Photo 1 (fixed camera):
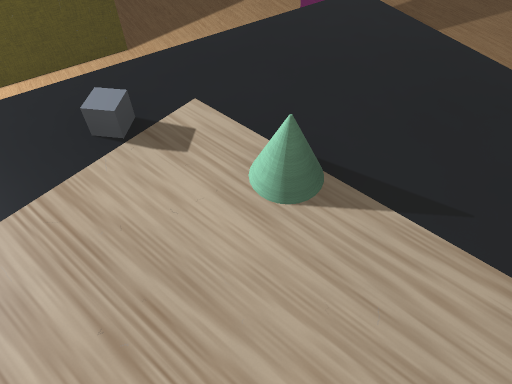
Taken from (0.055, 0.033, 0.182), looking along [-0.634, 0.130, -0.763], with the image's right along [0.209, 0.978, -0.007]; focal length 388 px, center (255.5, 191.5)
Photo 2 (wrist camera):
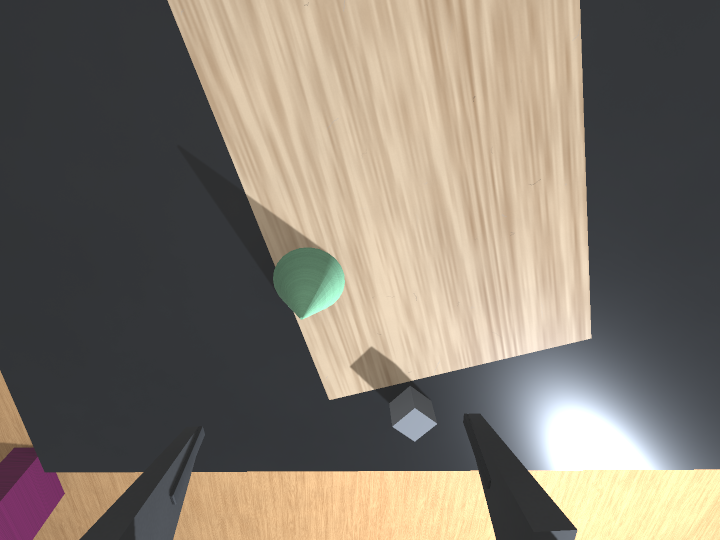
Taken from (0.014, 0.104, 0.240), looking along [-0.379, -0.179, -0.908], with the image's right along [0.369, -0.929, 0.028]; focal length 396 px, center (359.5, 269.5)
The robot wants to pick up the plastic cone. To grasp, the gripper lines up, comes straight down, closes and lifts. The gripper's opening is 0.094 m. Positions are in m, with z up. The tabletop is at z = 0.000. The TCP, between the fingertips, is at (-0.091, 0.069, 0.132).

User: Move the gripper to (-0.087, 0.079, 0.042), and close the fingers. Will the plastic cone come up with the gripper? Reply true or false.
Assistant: false
